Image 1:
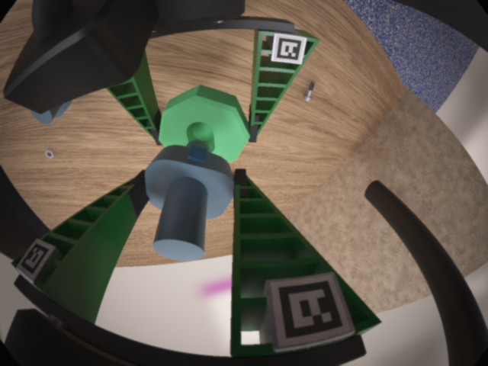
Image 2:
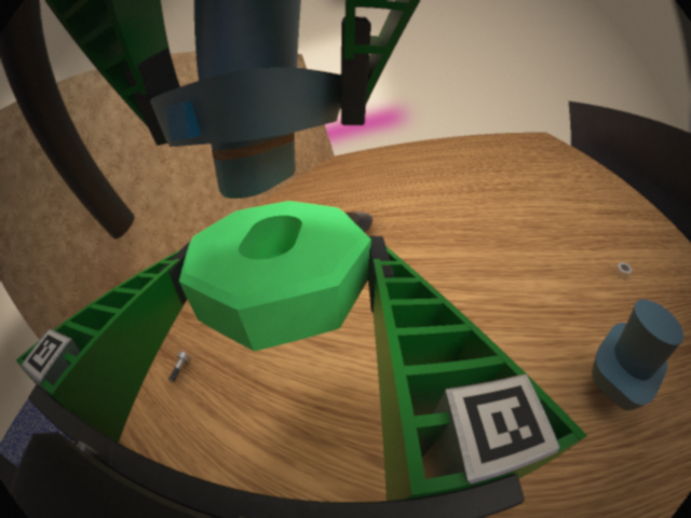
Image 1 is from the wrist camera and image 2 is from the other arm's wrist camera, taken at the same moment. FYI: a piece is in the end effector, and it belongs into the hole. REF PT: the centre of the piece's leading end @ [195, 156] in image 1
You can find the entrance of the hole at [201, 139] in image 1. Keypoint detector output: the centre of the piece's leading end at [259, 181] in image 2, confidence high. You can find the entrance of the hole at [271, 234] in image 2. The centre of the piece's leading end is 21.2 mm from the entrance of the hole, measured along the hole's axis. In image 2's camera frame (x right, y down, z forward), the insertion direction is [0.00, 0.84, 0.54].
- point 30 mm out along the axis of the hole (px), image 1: [195, 170]
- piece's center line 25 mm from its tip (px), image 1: [189, 186]
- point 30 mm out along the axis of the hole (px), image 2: [260, 151]
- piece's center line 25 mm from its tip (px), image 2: [252, 102]
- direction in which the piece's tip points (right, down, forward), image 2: [-0.02, 0.81, 0.58]
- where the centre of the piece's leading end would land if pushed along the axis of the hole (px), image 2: [268, 239]
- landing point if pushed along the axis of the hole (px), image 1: [200, 135]

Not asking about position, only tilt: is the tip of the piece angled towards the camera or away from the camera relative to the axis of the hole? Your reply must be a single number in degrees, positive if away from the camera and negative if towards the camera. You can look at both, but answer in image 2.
+3.0

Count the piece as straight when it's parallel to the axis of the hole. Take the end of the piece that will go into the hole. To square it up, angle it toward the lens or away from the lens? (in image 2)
Toward the lens

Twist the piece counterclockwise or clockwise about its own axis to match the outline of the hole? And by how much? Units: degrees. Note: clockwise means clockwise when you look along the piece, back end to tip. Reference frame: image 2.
20.8 degrees counterclockwise

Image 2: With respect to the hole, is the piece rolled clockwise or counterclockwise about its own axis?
clockwise

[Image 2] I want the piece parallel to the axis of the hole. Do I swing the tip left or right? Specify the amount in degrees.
0.2 degrees right

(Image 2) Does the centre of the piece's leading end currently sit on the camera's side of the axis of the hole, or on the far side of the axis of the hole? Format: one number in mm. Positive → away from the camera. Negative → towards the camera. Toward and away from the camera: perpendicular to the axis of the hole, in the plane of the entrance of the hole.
-4

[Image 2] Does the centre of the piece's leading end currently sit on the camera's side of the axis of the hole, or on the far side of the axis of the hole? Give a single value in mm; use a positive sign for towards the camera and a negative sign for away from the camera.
+4

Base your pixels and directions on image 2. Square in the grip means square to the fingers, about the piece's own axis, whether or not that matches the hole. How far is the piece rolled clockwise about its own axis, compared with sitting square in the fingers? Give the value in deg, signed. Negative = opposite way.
+21.3

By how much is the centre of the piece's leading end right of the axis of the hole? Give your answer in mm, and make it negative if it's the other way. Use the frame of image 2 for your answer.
-1

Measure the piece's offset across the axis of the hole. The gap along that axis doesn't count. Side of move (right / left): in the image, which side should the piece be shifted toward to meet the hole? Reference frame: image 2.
Right

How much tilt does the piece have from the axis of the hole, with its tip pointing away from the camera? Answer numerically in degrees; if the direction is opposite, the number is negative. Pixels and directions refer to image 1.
+2.3

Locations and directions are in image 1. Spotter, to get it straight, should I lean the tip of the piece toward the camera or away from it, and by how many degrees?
Toward the camera, 2.3°

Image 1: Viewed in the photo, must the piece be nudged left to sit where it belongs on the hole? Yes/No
No

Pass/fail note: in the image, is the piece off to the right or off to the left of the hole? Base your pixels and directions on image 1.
Off to the left
